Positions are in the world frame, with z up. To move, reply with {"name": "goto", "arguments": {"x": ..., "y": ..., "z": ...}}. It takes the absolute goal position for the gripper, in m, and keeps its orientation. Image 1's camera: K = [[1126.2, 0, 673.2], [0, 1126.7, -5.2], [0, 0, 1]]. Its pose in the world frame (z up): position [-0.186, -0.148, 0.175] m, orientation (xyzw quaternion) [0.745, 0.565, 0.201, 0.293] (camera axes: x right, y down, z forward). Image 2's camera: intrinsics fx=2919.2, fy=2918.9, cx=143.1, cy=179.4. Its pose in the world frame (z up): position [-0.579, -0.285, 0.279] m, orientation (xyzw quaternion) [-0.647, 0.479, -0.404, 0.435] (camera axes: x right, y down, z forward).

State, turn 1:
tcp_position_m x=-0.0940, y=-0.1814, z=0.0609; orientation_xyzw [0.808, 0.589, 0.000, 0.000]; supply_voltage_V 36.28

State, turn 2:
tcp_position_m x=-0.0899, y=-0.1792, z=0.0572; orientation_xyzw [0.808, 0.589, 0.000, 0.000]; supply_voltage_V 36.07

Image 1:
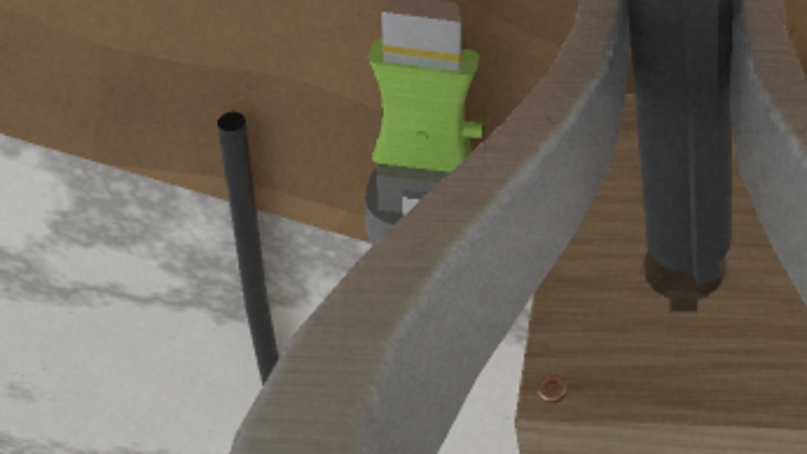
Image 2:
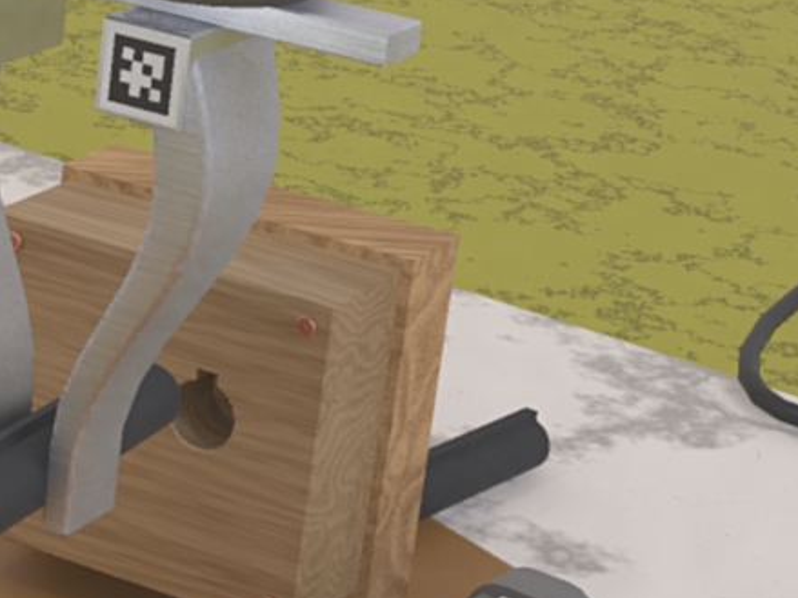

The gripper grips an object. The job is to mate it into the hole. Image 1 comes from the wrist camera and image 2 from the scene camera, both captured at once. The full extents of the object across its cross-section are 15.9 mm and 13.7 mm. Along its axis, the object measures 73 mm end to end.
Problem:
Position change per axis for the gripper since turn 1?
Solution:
x=0.0041, y=0.0022, z=-0.0037
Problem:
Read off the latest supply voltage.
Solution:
36.07 V
